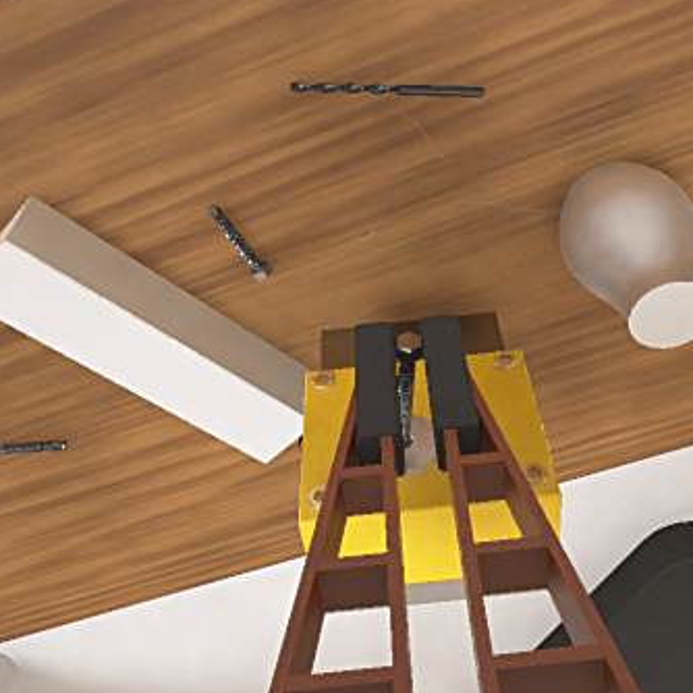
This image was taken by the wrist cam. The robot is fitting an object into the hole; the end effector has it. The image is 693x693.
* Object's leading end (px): (402, 434)
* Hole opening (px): (403, 441)
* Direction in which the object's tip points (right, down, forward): [-0.05, 0.82, 0.56]
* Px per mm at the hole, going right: 4.0
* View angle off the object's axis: 42.7 deg
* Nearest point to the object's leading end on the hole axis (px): (402, 428)
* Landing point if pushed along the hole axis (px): (403, 447)
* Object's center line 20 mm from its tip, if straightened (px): (394, 376)

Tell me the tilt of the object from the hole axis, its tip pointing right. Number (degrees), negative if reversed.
-8.0

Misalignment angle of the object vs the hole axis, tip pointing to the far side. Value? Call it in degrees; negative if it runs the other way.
-0.4

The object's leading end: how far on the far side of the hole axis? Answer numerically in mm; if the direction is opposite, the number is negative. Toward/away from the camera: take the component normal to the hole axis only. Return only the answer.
-2.0
